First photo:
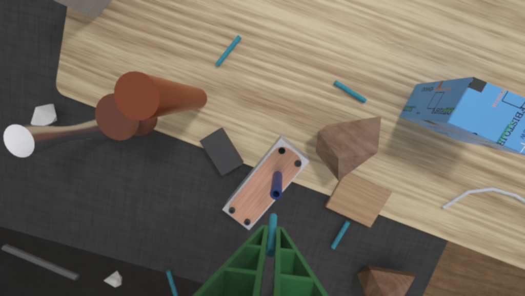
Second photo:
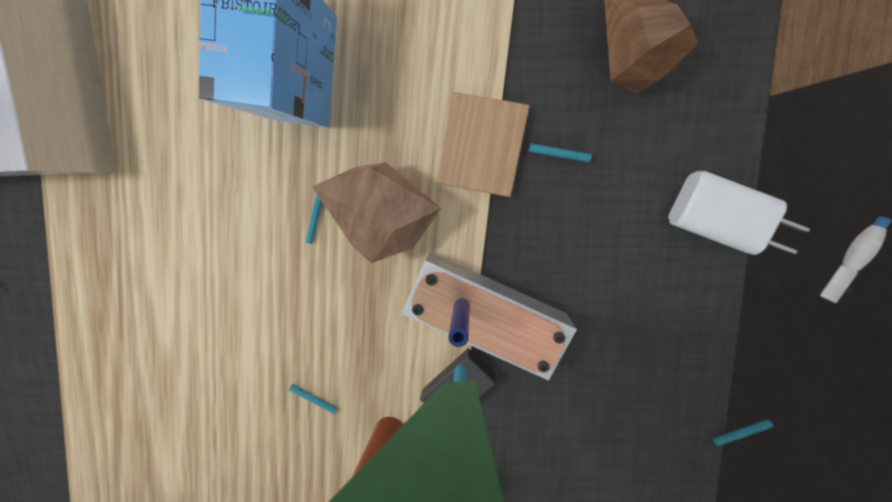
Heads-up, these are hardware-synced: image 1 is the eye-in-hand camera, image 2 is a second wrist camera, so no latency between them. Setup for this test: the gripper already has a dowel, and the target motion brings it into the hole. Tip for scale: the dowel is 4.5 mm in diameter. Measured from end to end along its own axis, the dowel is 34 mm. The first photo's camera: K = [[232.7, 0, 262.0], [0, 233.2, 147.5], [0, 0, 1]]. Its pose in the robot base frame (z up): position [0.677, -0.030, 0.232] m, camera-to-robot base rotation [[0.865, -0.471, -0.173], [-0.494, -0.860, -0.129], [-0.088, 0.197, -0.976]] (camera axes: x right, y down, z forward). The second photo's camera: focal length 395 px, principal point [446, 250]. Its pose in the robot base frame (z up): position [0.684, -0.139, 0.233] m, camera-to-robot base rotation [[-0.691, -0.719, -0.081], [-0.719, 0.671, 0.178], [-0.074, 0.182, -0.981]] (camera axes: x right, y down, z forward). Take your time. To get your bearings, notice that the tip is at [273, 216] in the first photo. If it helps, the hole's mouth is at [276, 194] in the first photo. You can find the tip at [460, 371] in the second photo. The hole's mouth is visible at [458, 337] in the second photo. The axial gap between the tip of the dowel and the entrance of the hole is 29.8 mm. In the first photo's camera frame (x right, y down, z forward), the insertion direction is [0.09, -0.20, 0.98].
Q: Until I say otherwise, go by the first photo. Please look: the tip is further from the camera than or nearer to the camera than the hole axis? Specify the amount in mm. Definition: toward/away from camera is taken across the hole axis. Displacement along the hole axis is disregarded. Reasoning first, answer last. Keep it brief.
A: The first photo: tip at [273, 216], hole at [276, 194]
The second photo: tip at [460, 371], hole at [458, 337]
Let g be the gap along the axis, d the offset away from the first photo's camera, and s the offset to the right in the first photo
s ≈ -0.5 mm
In the first photo it looks 13.4 mm out along the axis: 0.39 g + 0.92 d = 13.4
In the second photo it looks 11.5 mm out along the axis: 0.39 g - 0.25 d - 0.89 s = 11.5
Solving: g = 29.6 mm, d = 2.0 mm
Answer: 2.0 mm further

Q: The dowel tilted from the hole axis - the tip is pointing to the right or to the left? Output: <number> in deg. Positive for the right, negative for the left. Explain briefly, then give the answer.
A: Tip at [273, 216]
30 mm back along its center line: [270, 247]
If it were straight, that would be at [270, 246]
The difference has a component of 0.0 px to the left
At about 2.07 px/mm, that's 0.0 / 2.07 = 0.0 mm
Its rear end leans asin(0.0 / 30) = 0° that way
Answer: 0
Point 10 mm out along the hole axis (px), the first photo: [275, 200]
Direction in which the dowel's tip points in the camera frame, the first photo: [0.09, -0.22, 0.97]
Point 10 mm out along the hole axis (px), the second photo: [457, 347]
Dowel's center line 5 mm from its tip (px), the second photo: [460, 377]
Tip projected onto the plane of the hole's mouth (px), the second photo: [463, 338]
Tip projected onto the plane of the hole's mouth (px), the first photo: [275, 196]

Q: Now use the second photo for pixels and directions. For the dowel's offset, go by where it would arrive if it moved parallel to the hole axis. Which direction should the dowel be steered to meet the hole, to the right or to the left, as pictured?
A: It should be steered to the left.

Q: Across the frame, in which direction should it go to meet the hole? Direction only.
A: left
